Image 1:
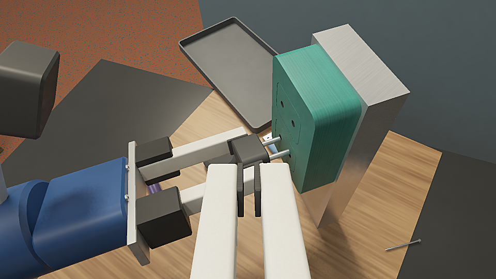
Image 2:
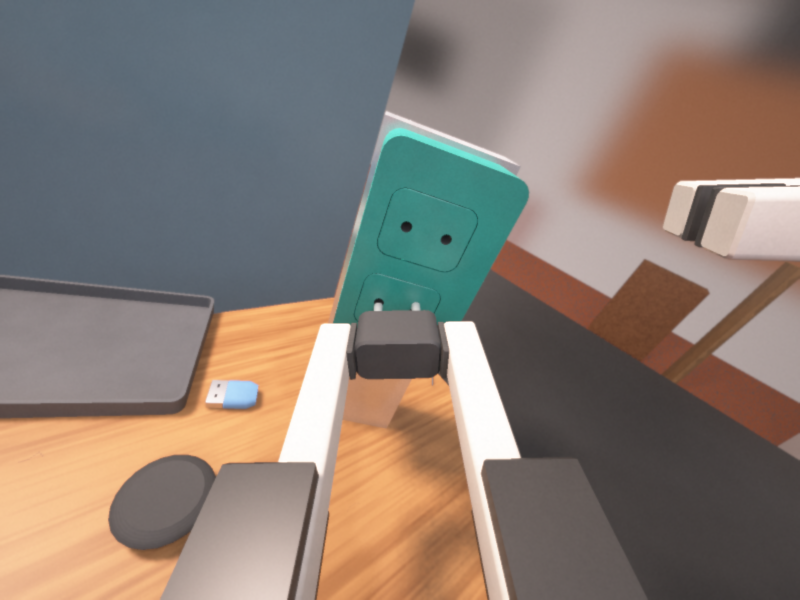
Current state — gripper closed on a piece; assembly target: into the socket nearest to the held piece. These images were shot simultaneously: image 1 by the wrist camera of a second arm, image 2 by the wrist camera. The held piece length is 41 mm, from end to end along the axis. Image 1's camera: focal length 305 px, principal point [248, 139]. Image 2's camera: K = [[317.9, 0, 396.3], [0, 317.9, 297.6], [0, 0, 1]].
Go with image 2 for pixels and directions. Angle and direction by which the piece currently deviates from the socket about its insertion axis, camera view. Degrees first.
19° counterclockwise
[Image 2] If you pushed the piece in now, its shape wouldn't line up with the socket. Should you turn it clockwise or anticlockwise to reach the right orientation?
Turn it clockwise.
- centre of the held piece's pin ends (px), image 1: [284, 144]
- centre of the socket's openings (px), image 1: [284, 145]
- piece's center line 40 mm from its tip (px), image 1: [238, 160]
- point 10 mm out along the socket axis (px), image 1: [273, 149]
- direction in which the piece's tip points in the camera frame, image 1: [0.94, -0.31, 0.15]
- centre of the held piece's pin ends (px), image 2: [397, 305]
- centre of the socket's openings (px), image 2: [396, 307]
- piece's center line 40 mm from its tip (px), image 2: [397, 361]
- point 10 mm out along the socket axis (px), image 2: [396, 318]
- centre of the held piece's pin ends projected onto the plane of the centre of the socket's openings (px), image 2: [397, 305]
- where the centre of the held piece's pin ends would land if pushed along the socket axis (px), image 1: [284, 144]
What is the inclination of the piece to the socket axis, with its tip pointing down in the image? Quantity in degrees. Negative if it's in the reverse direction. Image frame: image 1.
0
